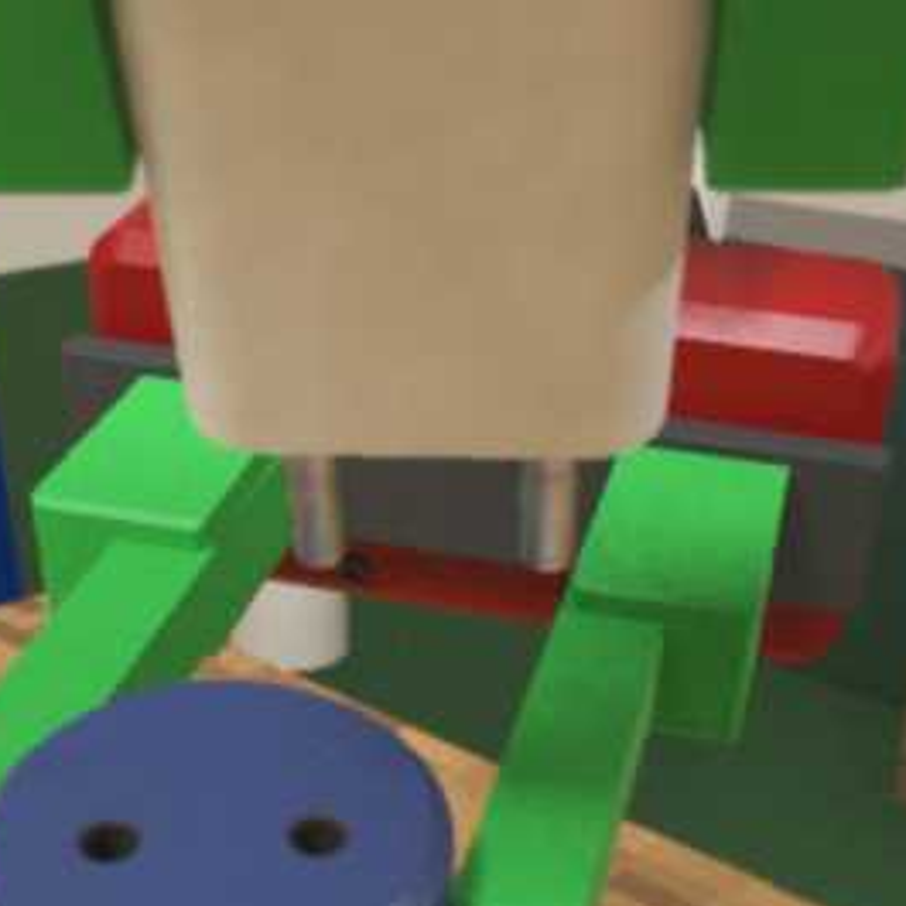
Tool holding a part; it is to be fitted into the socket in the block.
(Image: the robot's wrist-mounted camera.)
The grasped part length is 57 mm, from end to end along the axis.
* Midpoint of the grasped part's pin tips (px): (433, 555)
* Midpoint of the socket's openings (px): (214, 837)
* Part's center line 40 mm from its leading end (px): (417, 94)
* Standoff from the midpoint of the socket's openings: 25.7 mm
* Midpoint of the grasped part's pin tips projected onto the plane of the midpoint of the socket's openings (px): (425, 785)
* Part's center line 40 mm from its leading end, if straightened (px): (451, 37)
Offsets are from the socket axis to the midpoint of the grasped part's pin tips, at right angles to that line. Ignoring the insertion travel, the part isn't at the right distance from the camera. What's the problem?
It's too far from the camera.
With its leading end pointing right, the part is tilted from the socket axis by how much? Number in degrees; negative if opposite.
3.8
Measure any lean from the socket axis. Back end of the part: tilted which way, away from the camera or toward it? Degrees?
Toward the camera, 10.9°
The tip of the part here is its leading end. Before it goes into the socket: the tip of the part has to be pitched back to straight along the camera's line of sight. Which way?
Toward the lens
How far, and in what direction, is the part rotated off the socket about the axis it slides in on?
6.3 degrees clockwise
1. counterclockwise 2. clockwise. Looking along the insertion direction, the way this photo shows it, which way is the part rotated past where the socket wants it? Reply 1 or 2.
2
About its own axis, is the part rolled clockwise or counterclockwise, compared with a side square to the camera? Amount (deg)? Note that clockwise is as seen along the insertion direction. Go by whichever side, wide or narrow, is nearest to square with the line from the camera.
Clockwise, 3.4°
